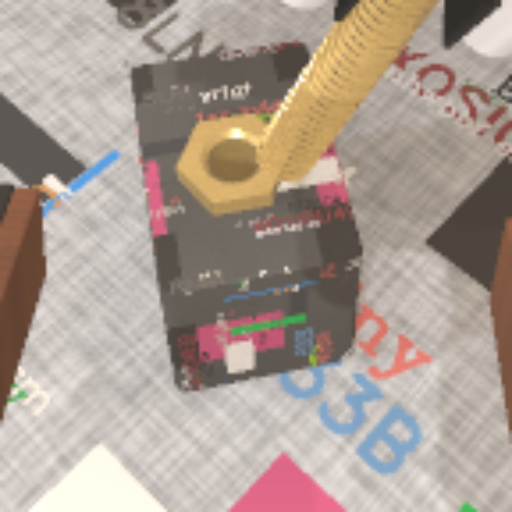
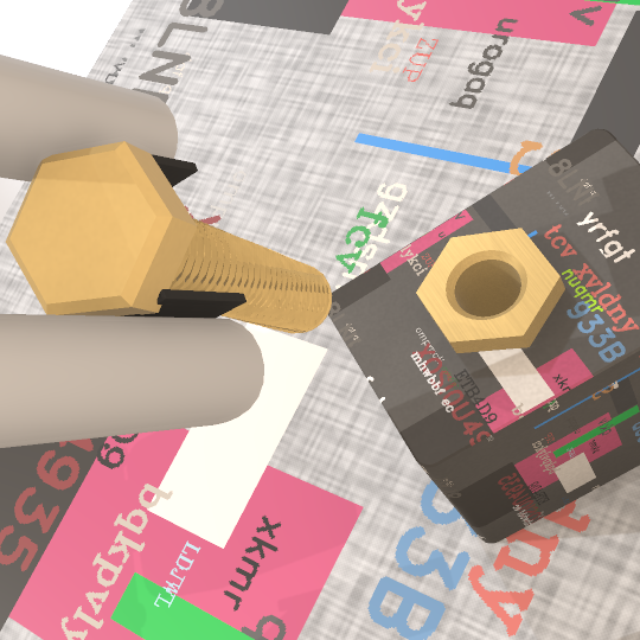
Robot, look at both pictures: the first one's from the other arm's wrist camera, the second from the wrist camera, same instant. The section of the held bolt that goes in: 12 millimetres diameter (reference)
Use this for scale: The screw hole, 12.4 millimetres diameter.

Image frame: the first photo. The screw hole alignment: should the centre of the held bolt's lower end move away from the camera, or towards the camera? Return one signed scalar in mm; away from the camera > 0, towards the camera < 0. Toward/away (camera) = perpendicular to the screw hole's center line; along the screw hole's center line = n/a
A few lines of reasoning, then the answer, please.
The first photo: tip at x=283, y=155, screw hole at x=233, y=156
The second photo: tip at x=299, y=299, screw hole at x=485, y=284
Let g be the gap along the axis, d the offset away from the first photo's camera, and s the offset to the right in the first photo
s ≈ 10.3 mm
In the first photo it looks -0.6 mm out along the axis: 0.58 g + 0.82 d - 0.03 s = -0.6
In the second photo it looks -27.7 mm across the axis (right is positive): 1.0 d - 0.01 s = -27.7
Solving: g = 38.5 mm, d = -27.6 mm
So: 27.6

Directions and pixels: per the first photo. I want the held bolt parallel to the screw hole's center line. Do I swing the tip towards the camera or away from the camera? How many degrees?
6 degrees towards

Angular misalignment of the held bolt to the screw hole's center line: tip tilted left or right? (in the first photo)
left

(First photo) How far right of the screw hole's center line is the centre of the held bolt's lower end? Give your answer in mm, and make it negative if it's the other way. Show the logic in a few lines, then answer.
Tip at x=283, y=155, screw hole at x=233, y=156
Gap along the axis ≈ 38.2 mm
Pushed straight in, it lands at x=284, y=259
Its miss has a component of 46.3 px right
Scale that way ≈ 4.48 px/mm
Offset = 46.3 / 4.48 = 10.3 mm
So: 10.3
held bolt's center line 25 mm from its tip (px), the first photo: x=332, y=87
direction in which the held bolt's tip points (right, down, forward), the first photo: [-0.38, 0.59, 0.71]
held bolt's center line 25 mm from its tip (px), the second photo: x=245, y=282
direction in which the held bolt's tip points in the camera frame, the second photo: [0.50, 0.09, 0.86]
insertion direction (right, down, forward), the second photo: [0.51, 0.44, 0.74]
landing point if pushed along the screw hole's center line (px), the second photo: x=370, y=387

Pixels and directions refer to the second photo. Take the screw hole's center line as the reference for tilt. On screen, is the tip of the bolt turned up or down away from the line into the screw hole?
up

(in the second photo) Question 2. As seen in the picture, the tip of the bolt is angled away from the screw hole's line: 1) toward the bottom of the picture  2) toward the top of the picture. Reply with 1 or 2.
2
